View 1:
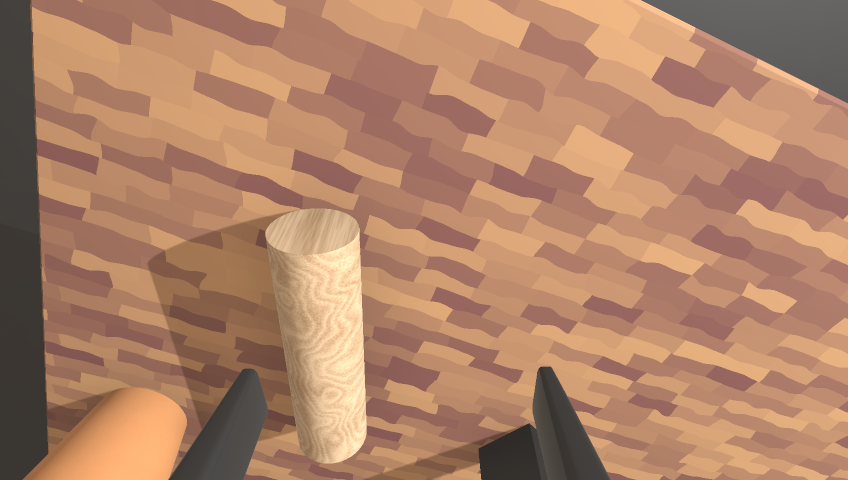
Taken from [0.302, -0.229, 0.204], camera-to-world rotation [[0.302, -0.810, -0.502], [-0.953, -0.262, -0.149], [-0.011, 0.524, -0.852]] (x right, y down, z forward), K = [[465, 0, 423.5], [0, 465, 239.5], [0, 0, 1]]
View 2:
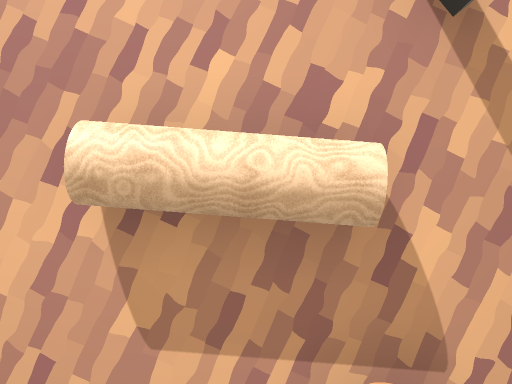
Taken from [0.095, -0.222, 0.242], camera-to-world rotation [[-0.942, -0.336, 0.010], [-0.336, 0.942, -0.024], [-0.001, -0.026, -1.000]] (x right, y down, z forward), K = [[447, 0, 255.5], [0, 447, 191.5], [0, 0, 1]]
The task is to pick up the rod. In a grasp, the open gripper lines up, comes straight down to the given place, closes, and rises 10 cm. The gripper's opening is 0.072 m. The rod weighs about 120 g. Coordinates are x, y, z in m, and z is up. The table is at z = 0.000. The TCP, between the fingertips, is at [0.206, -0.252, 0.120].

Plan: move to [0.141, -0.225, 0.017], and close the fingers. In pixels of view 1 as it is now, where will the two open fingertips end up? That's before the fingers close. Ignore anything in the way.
[255, 300] and [395, 298]

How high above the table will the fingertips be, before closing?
0.017 m

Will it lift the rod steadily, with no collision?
Yes.

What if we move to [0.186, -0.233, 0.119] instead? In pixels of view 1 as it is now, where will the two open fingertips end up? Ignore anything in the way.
[189, 421] and [444, 419]

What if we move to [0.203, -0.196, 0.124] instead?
[22, 363] and [318, 361]

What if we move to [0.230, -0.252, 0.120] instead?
[275, 326] and [577, 323]

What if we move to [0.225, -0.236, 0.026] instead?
[299, 169] and [474, 166]

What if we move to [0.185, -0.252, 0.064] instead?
[299, 309] and [484, 307]

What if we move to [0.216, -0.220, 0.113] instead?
[154, 318] and [433, 315]

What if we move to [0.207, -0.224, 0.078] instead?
[217, 270] and [434, 267]

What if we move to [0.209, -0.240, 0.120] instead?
[217, 372] and [496, 370]
